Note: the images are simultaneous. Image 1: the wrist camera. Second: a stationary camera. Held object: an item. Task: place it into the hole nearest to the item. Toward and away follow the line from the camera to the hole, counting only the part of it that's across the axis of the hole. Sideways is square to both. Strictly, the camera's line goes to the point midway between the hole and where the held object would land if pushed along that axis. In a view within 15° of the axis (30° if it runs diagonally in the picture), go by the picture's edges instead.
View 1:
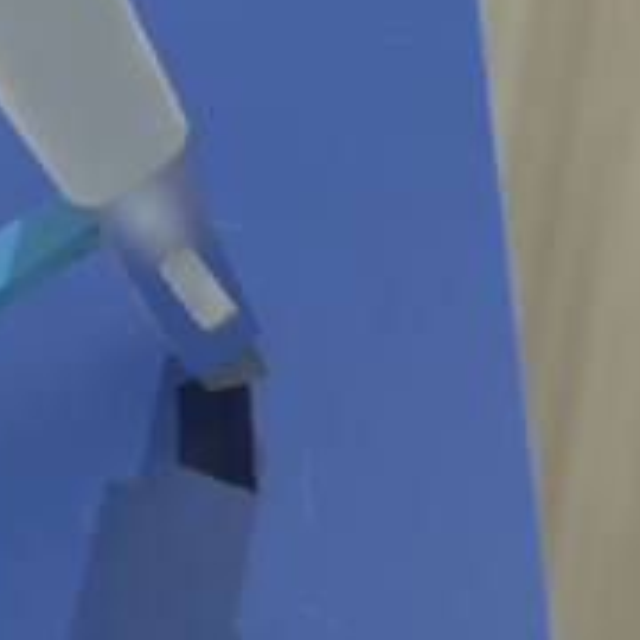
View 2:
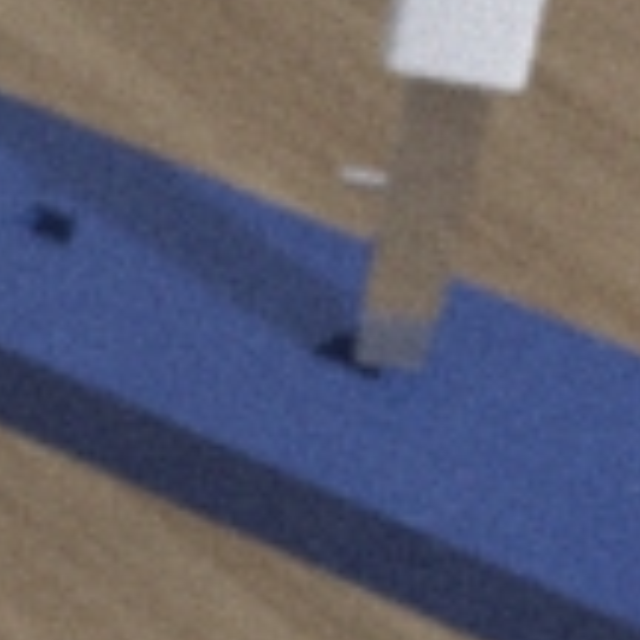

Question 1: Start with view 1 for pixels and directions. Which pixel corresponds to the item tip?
[213, 349]
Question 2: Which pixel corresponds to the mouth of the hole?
[215, 423]
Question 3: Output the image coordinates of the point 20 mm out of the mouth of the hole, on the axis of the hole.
[283, 248]
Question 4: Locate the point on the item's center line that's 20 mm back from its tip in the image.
[118, 175]
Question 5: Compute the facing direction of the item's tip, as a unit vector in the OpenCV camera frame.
[0.35, 0.38, 0.85]
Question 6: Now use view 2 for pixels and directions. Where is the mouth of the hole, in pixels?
[352, 351]
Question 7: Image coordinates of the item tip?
[388, 359]
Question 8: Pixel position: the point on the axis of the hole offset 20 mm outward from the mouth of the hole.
[355, 194]
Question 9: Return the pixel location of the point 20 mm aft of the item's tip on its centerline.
[430, 165]
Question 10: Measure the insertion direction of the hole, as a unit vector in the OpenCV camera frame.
[-0.03, 0.78, 0.63]
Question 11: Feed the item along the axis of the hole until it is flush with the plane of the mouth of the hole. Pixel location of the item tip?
[388, 366]
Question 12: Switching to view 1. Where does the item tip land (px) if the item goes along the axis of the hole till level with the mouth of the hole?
[211, 356]
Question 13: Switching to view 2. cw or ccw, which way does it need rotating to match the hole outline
cw
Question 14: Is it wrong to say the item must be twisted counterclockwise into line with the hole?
Yes
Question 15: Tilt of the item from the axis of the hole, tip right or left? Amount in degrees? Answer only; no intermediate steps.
10° left
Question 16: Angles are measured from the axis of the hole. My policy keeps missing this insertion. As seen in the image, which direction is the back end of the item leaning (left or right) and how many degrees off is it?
Right, 10 degrees
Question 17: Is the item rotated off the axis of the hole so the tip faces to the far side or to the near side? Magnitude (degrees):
18° to the near side
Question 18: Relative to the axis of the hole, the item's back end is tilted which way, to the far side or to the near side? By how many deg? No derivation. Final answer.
18° to the far side
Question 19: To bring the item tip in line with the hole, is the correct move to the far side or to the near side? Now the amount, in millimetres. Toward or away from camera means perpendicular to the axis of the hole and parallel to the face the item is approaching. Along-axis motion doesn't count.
1.8 mm to the far side
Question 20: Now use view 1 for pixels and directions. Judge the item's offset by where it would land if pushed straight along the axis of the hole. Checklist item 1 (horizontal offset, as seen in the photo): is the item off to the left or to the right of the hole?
Left
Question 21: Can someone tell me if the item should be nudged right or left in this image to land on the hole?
It should be nudged right.
